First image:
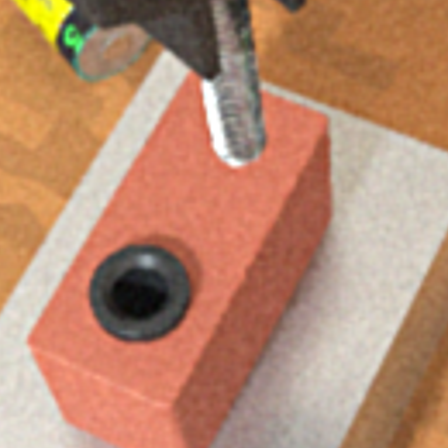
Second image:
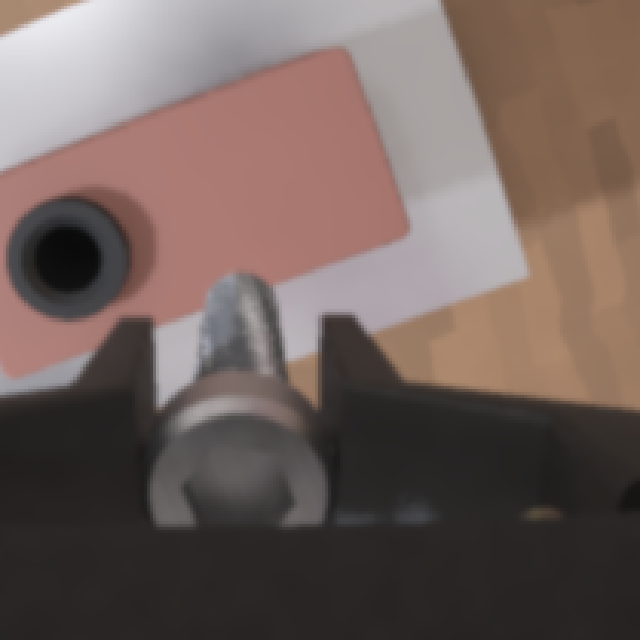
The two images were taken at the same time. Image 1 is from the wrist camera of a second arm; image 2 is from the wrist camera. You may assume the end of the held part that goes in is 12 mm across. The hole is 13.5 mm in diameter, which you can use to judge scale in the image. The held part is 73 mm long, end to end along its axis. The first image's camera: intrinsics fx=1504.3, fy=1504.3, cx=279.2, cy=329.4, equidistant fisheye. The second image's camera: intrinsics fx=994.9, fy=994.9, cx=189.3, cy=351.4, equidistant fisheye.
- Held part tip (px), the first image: (240, 143)
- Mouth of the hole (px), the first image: (138, 288)
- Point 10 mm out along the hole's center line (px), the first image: (132, 268)
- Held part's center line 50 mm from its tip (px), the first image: (219, 7)
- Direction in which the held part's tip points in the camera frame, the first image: [0.06, 0.42, 0.91]
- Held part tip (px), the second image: (241, 306)
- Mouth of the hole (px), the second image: (66, 261)
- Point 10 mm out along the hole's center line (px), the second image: (57, 272)
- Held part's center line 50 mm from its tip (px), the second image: (239, 410)
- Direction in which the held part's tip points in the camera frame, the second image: [0.05, -0.28, 0.96]
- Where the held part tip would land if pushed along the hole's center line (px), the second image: (239, 271)
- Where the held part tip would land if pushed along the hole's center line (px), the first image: (248, 205)

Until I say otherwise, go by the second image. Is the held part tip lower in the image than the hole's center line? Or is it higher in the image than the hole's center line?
Lower

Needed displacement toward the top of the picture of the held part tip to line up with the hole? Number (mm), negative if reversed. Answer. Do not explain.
+1.7

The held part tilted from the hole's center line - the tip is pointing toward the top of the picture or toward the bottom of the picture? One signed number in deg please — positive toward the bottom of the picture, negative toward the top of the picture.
0

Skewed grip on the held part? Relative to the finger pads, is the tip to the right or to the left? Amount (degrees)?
Right, 1 degree
